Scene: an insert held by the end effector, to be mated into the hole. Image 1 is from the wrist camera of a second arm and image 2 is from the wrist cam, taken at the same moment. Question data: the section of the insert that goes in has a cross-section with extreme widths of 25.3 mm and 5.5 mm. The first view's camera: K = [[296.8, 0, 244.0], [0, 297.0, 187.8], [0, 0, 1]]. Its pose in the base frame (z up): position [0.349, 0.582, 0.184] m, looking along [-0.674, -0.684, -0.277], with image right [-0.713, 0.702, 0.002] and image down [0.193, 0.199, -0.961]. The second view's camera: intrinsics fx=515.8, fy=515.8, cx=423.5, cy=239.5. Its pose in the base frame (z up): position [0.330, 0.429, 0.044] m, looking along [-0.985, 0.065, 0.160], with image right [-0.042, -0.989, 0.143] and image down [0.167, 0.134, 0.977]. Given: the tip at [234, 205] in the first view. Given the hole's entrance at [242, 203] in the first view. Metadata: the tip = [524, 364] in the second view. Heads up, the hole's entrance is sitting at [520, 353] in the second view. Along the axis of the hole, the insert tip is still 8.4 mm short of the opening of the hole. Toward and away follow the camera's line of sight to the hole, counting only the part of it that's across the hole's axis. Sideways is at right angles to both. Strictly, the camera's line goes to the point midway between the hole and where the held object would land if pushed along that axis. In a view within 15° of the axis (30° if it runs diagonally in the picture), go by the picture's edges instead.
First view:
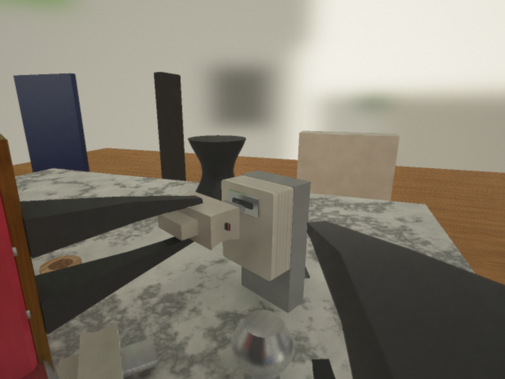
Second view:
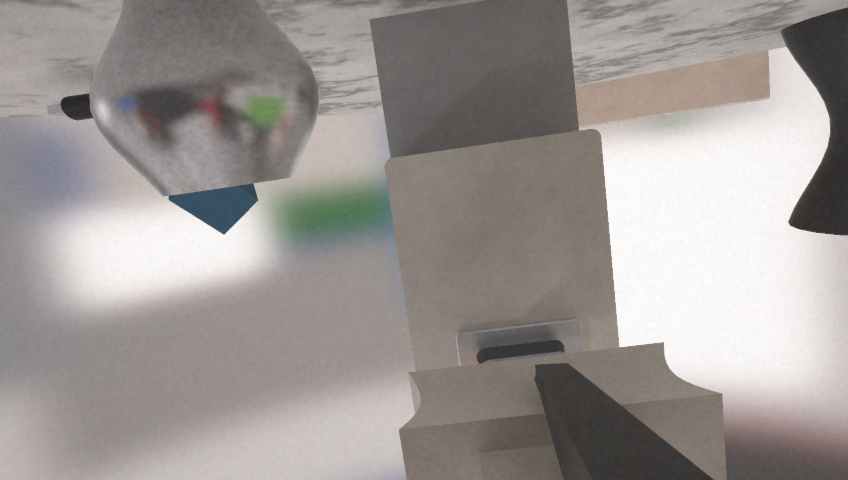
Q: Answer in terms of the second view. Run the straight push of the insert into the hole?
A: Yes. It's lined up and straight, so slide it straight in.
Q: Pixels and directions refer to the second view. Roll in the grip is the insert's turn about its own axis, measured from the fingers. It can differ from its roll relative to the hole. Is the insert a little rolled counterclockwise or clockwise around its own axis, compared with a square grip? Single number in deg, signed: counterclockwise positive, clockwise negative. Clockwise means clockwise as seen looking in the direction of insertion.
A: 4
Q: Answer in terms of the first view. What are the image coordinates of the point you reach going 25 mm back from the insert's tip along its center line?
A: [210, 213]
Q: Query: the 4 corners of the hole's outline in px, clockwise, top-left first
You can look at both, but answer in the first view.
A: [232, 196], [253, 203], [253, 210], [232, 203]
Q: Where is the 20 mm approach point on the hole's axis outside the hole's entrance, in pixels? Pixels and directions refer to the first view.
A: [223, 209]
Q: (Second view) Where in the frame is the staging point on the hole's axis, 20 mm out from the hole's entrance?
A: [531, 383]
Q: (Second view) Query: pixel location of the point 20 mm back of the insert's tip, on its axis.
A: [537, 399]
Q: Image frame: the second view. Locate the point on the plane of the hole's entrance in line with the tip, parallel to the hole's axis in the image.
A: [520, 352]
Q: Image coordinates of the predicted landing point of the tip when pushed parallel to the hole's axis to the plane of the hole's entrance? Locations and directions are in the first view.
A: [242, 203]
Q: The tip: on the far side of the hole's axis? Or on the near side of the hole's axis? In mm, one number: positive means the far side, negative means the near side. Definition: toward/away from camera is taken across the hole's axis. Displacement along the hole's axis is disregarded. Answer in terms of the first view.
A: 0.0
